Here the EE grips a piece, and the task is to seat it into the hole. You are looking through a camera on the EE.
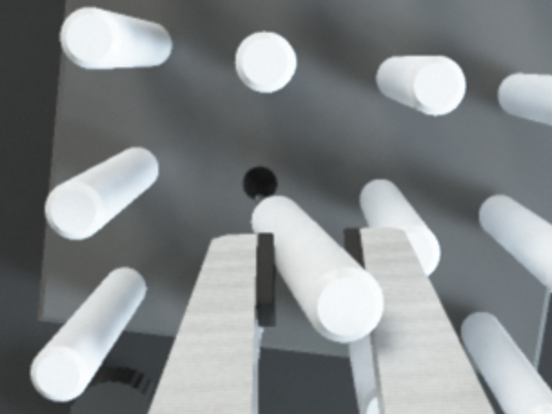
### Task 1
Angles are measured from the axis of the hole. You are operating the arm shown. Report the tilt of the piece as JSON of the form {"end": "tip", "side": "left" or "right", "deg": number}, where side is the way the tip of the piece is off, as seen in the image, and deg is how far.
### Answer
{"end": "tip", "side": "left", "deg": 8}

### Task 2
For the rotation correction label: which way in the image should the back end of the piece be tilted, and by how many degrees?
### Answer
Left, 8°

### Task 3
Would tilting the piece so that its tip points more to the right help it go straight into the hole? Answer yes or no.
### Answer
yes

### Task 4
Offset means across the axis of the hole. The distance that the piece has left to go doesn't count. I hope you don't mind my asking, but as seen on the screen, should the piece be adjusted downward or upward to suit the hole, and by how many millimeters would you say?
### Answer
Upward, 1.2 mm

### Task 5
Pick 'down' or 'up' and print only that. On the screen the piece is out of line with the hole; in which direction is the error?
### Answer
down

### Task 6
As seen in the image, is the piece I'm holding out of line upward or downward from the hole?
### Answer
downward
